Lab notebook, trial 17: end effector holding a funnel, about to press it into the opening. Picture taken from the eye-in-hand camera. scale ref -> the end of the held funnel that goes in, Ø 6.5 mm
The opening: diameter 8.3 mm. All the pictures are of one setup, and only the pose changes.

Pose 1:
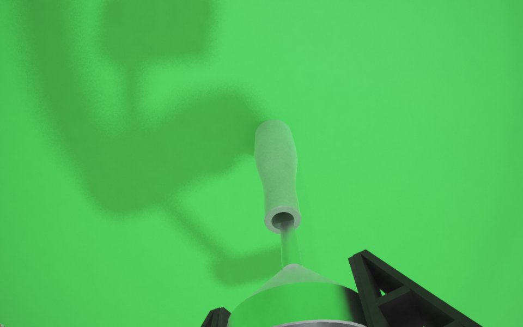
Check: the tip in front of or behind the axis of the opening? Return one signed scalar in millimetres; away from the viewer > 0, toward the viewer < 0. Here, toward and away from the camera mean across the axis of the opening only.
+3
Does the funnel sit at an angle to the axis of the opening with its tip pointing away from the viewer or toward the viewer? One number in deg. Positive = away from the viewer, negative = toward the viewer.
+5
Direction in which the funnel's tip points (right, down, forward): [0.00, -0.40, 0.92]

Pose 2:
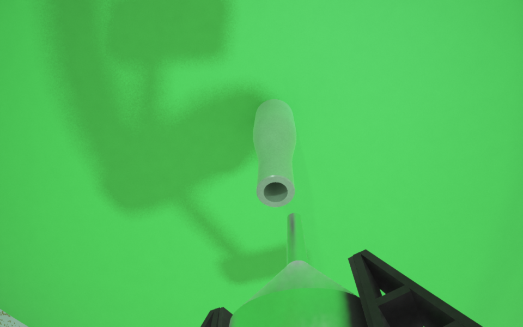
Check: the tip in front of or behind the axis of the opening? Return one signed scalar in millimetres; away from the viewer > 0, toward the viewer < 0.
+10
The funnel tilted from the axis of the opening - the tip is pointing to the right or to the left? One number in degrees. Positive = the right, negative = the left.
0
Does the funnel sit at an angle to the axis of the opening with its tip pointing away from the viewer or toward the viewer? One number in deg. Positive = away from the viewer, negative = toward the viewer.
0
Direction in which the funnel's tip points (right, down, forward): [0.04, -0.48, 0.88]
